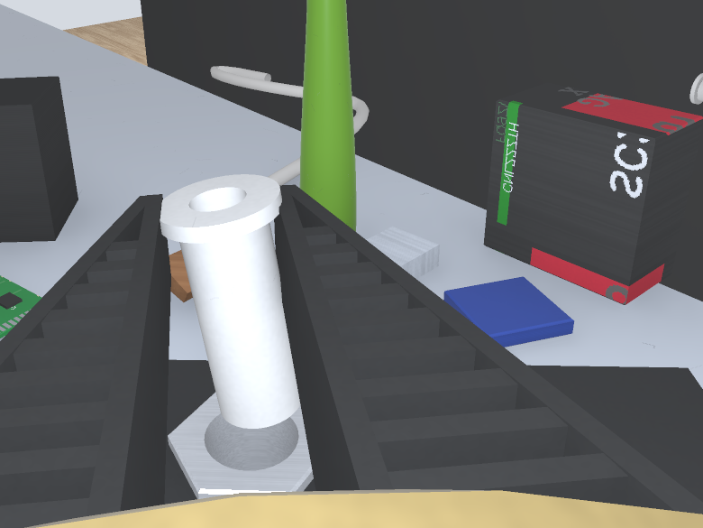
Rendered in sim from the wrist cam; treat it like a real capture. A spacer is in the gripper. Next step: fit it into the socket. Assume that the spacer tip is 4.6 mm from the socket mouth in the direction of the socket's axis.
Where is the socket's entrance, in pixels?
(251, 435)
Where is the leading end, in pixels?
(261, 400)
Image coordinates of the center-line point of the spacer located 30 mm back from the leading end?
(217, 199)
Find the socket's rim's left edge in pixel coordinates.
(204, 438)
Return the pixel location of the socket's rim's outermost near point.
(253, 470)
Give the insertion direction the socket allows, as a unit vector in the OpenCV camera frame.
[0.05, 0.91, 0.42]
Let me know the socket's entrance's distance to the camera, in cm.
10.9 cm
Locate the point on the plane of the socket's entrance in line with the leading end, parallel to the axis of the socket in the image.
(262, 426)
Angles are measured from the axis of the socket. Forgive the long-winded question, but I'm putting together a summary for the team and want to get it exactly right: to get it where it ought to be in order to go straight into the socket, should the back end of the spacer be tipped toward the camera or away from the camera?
Toward
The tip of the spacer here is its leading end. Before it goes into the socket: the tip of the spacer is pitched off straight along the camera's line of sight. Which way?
Toward the lens
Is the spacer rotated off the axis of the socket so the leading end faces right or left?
right
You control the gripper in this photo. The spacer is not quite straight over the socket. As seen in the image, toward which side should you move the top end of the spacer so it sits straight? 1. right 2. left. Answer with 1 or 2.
1
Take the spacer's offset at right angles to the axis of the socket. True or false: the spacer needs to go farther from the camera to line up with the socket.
False
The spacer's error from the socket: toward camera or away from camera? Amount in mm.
Away from camera, 1.6 mm.
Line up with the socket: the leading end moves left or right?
left
